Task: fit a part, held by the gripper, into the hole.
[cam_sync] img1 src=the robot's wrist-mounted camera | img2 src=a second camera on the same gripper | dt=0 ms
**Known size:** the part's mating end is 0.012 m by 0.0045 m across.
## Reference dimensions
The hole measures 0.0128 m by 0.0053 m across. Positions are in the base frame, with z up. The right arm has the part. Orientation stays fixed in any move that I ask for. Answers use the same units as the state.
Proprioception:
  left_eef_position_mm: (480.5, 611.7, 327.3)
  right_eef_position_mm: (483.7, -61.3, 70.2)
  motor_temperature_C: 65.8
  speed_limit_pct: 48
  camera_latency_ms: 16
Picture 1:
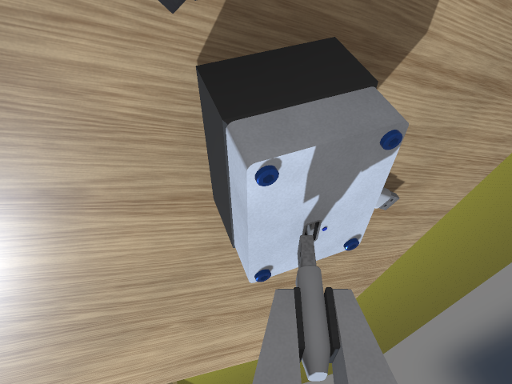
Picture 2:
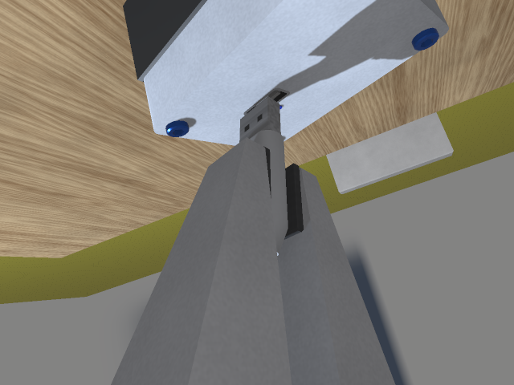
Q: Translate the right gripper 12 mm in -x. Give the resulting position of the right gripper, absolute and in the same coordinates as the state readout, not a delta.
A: (471.7, -61.3, 70.2)
